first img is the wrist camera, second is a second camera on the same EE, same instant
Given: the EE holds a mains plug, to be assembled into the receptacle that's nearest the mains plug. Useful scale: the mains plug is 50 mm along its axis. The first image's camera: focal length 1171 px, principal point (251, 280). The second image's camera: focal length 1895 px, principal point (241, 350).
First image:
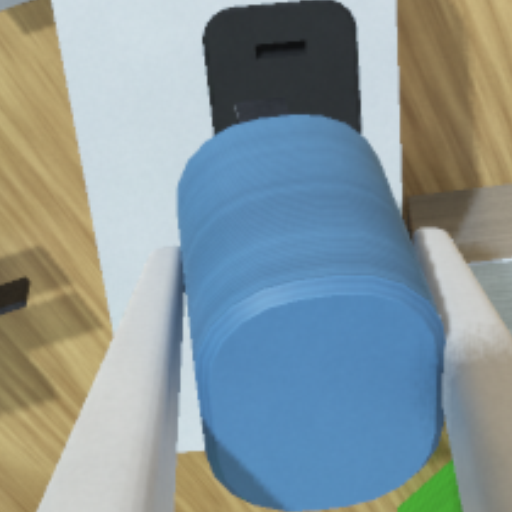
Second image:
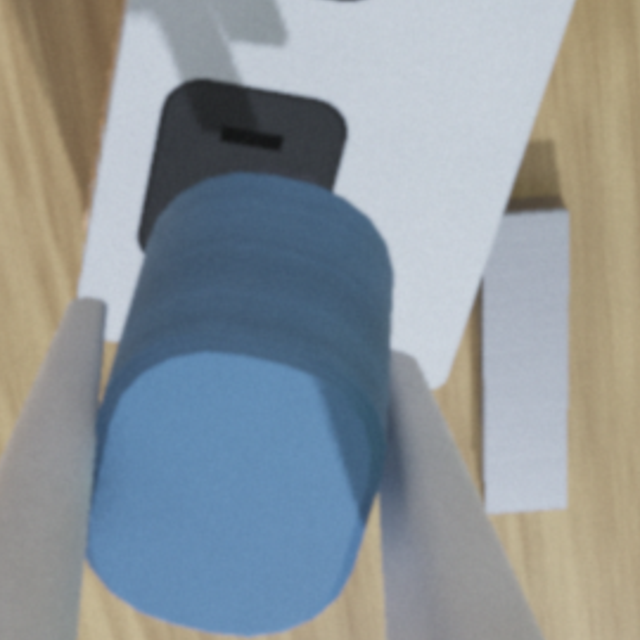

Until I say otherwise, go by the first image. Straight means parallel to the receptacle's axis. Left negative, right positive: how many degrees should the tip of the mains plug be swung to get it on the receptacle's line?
6°

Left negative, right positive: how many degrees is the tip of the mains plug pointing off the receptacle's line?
-6°

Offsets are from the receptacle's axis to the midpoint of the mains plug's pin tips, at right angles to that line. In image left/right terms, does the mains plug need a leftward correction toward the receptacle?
No

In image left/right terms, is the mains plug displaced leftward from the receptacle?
Yes

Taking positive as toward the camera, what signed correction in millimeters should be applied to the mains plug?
+2.8 mm

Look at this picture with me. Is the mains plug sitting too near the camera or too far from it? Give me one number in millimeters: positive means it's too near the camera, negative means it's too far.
-2.8 mm

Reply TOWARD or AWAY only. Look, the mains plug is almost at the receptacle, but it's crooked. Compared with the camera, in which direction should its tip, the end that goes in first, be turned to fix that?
AWAY

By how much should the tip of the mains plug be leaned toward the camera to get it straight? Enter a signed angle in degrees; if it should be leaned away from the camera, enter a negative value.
-6°

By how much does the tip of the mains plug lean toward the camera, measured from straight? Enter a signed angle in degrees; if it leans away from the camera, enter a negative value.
6°
